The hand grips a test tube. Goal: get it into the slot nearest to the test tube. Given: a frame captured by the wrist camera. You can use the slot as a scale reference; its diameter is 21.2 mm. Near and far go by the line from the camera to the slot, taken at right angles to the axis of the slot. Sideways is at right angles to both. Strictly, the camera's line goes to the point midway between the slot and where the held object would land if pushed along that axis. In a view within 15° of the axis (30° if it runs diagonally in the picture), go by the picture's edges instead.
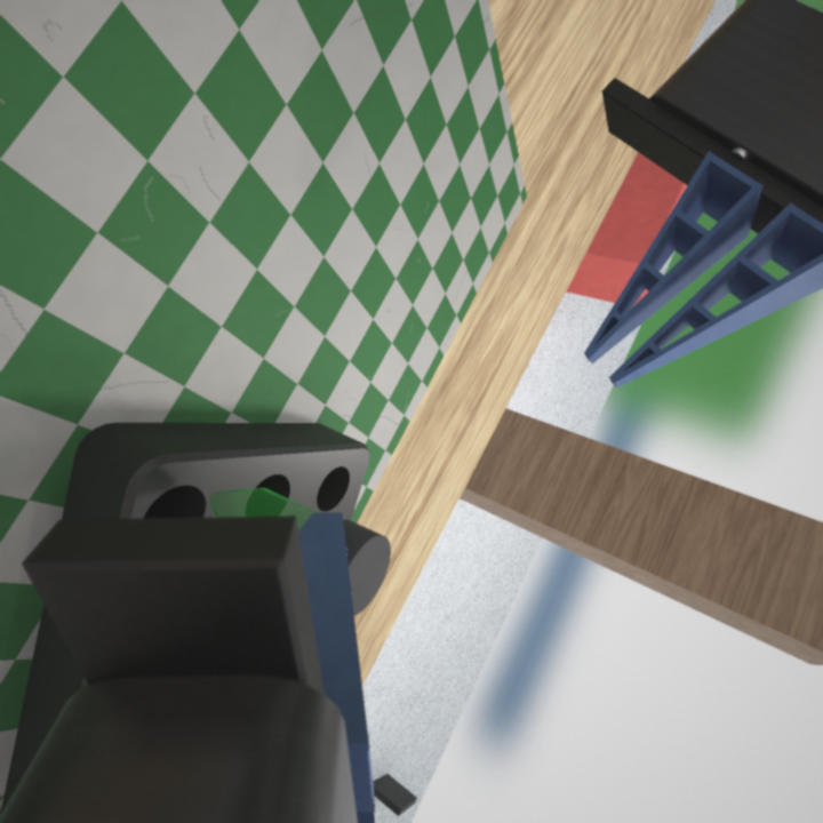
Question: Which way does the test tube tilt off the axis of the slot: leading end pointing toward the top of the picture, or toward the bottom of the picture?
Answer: down
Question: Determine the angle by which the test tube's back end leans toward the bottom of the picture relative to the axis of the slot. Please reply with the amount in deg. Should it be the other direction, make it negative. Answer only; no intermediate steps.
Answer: -4
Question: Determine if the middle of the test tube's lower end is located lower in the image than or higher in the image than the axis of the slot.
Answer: higher
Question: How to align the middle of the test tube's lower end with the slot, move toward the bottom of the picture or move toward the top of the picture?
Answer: down
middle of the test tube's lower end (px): [215, 498]
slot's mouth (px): [175, 517]
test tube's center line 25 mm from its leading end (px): [275, 529]
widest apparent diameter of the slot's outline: 77 px
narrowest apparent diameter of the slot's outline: 50 px
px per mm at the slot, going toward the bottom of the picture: 3.6
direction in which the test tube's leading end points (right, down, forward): [-0.85, -0.27, 0.45]
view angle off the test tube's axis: 46 degrees
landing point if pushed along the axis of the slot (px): [196, 486]
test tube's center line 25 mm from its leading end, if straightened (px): [273, 535]
